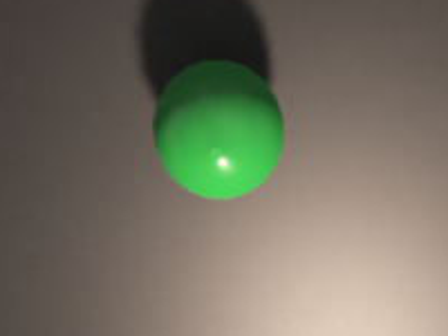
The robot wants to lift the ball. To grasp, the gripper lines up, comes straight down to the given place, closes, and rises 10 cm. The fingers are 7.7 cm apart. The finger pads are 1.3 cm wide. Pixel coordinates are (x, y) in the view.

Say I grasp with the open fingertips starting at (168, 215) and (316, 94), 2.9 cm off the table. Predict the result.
It's held firmly, and lifts cleanly.
